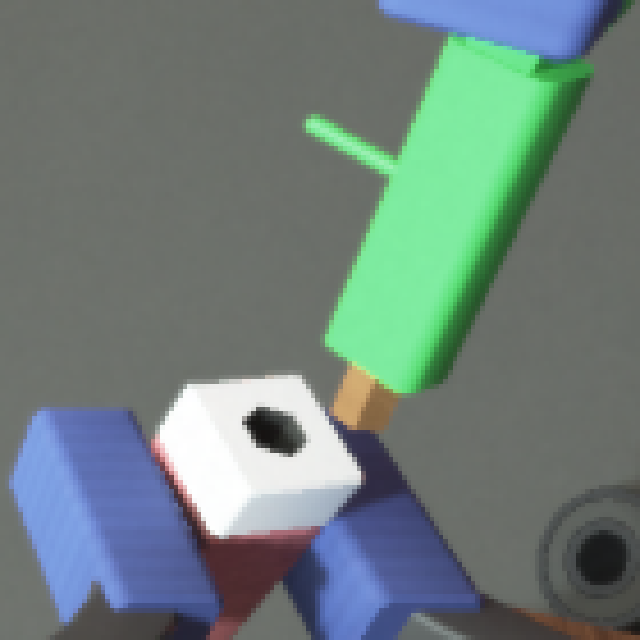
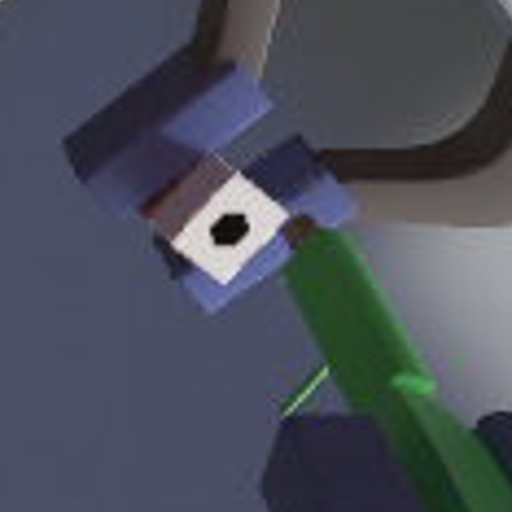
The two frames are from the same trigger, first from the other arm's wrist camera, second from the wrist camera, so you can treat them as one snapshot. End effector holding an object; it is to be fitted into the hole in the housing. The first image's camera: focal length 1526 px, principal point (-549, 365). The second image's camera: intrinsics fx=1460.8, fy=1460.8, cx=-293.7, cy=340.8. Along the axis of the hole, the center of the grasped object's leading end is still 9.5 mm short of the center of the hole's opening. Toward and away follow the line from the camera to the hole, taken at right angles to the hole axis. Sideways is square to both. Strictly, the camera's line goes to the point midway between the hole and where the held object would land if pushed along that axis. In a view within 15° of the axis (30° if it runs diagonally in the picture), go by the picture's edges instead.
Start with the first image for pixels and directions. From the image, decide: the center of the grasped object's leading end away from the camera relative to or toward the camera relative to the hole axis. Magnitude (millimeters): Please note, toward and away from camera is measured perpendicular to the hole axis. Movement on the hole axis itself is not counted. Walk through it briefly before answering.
The first image: tip at (359, 415), hole at (275, 430)
The second image: tip at (298, 227), hole at (229, 229)
Let g be the gap along the axis, d the offset away from the first image's camera, and s the offset to the right in the first image
s ≈ 4.3 mm
In the first image it looks 4.3 mm out along the axis: 0.72 g + 0.69 d - 0.01 s = 4.3
In the second image it looks 5.4 mm out along the axis: 0.6 g - 0.59 d - 0.54 s = 5.4
Solving: g = 9.4 mm, d = -3.5 mm
Answer: Toward, 3.5 mm
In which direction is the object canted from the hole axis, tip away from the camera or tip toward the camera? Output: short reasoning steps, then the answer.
If it were straight, the object would be seen about 48° from end-on
It's seen about 56° from end-on
Its back end leans 56 - 48 = 8° away from the camera, so its tip points toward the camera
Answer: Toward
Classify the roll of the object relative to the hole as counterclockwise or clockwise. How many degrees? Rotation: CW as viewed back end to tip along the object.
Hard to tell from this view: somewhere between 3° clockwise and 26° counterclockwise. I'd look again from closer, or from another side.
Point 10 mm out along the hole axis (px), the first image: (329, 357)
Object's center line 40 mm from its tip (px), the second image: (425, 461)
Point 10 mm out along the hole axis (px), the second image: (266, 264)
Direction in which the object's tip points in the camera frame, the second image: [0.00, -0.64, 0.77]
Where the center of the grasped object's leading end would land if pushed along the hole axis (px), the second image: (262, 196)
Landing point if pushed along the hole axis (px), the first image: (305, 484)
